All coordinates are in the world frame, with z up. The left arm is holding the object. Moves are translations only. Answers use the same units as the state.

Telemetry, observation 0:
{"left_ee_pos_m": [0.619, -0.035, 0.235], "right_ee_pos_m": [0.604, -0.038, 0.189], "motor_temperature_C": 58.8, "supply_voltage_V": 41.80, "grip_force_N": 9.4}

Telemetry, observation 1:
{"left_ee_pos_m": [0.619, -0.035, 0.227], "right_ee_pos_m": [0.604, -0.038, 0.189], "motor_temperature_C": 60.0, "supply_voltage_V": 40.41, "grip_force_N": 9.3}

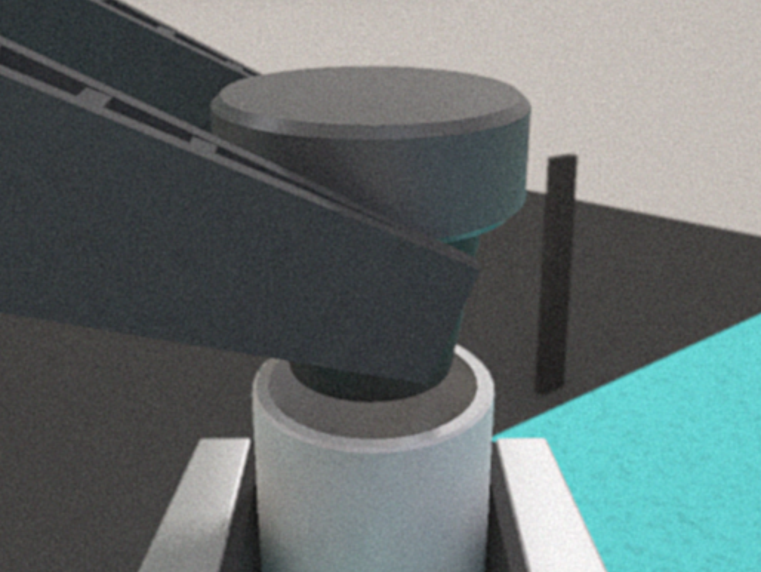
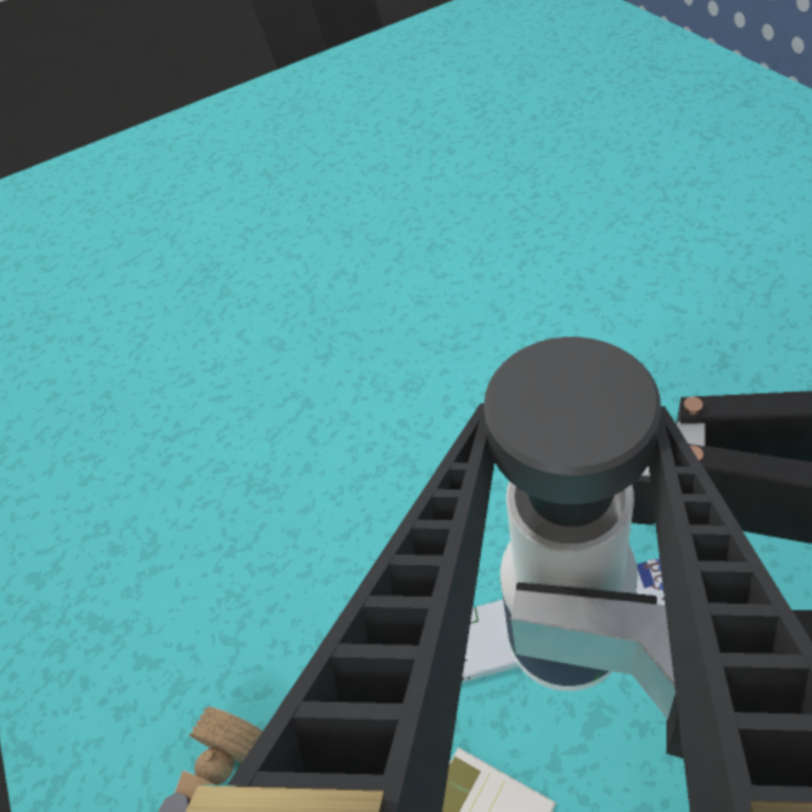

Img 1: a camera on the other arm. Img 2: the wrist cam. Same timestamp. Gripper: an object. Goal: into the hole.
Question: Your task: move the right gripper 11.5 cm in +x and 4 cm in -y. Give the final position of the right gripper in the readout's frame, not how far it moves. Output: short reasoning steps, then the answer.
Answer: Now at [0.604, -0.038, 0.189]
Move by [0.115, -0.040, 0.000]
x: 0.604 + 0.115 = 0.719
y: -0.038 - 0.040 = -0.078
z: 0.189 + 0.000 = 0.189
So: [0.719, -0.078, 0.189]
